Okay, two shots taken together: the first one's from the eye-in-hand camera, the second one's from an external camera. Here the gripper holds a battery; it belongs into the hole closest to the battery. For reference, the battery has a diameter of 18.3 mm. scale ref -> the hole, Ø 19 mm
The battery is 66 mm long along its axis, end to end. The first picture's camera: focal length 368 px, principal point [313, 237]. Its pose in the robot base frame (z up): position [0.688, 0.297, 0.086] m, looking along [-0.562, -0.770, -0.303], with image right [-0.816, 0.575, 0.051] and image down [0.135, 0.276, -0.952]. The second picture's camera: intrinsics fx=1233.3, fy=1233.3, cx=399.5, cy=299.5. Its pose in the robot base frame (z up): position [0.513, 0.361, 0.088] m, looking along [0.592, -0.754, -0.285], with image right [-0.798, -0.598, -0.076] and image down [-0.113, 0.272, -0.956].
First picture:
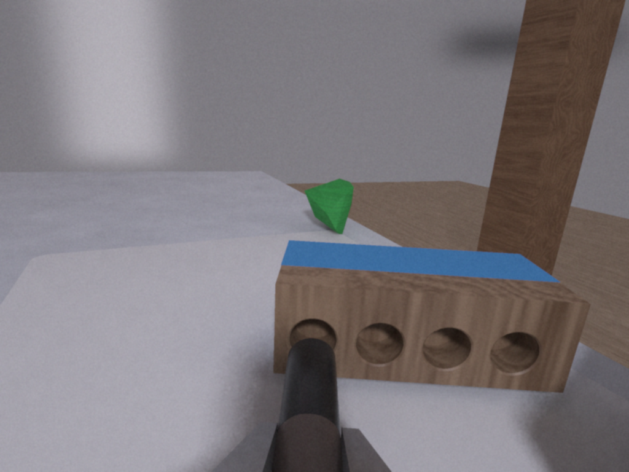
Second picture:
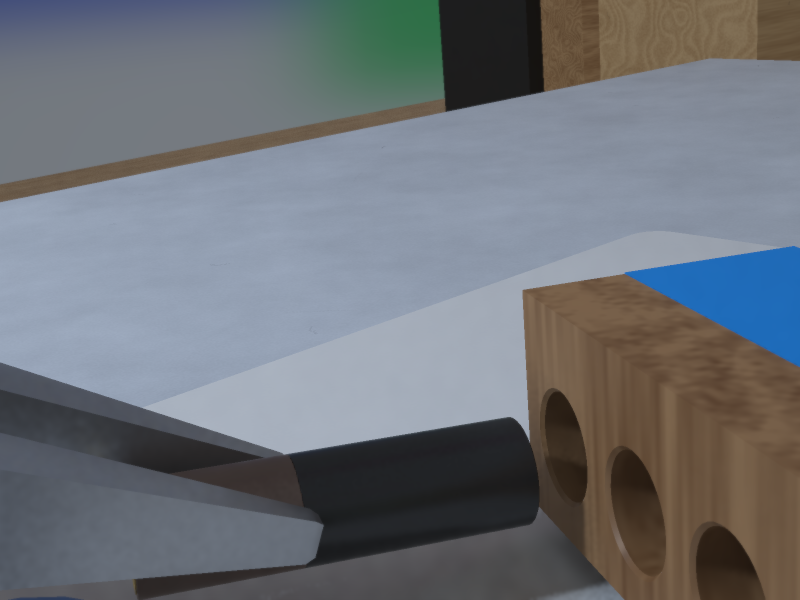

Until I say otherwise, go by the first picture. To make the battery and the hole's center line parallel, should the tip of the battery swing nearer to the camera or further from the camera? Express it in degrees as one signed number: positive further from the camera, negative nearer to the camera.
-1

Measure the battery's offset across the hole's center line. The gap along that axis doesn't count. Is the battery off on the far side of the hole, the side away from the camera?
Yes

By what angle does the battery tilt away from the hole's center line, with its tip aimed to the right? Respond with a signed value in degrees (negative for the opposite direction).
-1

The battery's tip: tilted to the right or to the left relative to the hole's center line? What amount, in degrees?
left, 1 deg
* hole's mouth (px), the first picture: [312, 340]
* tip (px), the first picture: [311, 358]
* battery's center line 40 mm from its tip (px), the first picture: [308, 444]
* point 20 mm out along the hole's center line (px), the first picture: [310, 373]
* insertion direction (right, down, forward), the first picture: [0.04, -0.30, 0.95]
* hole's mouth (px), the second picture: [562, 447]
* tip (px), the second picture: [519, 470]
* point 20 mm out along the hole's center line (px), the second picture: [450, 468]
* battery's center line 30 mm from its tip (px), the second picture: [347, 501]
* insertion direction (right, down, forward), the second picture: [0.96, -0.15, 0.24]
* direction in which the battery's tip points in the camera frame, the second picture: [0.96, -0.13, 0.26]
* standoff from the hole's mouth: 7.9 mm
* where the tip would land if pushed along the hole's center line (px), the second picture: [563, 461]
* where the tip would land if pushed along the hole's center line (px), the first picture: [312, 346]

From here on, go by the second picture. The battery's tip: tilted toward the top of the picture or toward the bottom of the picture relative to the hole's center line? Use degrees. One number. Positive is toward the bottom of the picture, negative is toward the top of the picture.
1

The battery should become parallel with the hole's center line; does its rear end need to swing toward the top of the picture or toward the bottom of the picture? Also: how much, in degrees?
down, 1 deg
